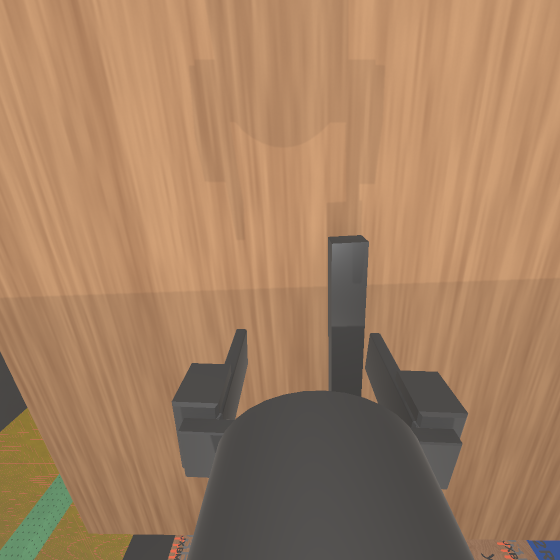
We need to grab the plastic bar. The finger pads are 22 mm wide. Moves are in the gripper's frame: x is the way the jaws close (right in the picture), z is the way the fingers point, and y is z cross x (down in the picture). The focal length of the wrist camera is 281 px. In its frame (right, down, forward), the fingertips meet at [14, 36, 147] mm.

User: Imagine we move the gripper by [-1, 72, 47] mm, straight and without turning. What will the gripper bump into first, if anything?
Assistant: The plastic bar
